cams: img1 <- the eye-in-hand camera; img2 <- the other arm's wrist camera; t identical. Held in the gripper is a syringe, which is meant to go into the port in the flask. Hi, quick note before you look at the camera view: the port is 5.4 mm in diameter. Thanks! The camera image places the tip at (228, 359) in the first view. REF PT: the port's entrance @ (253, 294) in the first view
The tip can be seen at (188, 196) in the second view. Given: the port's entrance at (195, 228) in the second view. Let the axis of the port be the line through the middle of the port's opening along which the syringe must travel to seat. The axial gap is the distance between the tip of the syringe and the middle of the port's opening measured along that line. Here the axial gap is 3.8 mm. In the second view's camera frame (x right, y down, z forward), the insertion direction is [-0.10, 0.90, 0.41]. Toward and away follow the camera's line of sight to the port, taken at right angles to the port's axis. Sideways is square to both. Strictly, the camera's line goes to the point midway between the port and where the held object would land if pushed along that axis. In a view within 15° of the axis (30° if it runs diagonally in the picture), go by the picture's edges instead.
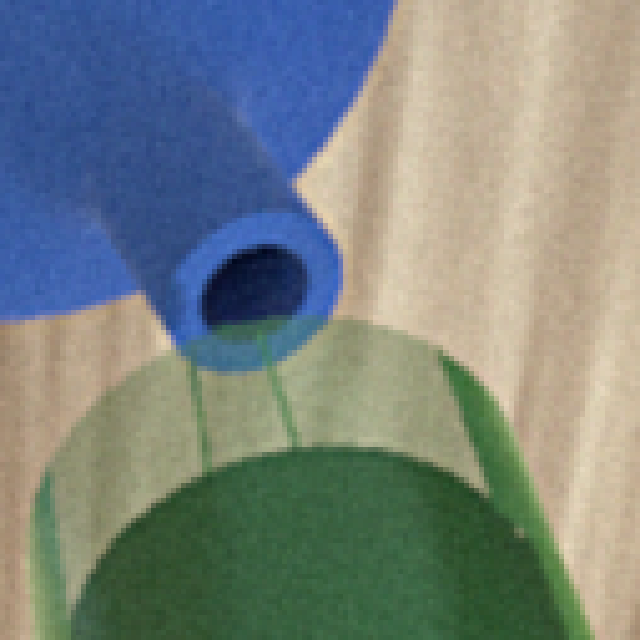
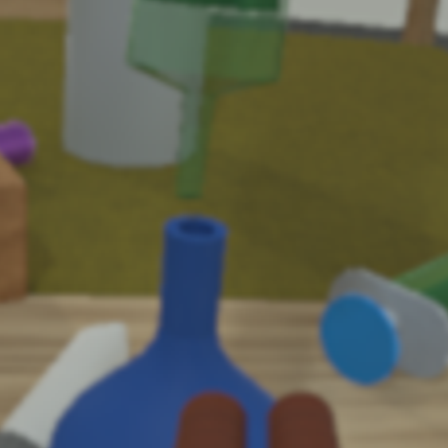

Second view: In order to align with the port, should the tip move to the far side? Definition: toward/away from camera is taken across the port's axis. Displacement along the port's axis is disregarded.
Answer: no
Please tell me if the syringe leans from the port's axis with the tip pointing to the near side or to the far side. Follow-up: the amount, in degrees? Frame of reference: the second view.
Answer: near side, 11°
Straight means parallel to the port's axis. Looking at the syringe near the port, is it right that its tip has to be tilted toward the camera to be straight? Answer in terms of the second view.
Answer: No
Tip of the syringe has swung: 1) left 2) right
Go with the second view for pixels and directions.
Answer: 1
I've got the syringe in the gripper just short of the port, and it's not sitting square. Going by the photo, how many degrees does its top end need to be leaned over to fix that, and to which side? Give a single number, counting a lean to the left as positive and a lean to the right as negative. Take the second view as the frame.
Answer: 2°
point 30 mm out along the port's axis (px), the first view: (478, 624)
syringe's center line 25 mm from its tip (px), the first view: (292, 625)
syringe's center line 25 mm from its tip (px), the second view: (209, 17)
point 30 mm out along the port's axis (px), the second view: (215, 14)
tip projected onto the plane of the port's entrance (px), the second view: (186, 221)
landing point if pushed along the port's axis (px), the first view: (205, 323)
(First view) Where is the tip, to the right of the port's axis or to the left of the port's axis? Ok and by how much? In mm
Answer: left, 2.6 mm
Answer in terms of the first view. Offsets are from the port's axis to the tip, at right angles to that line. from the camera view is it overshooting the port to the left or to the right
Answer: to the left
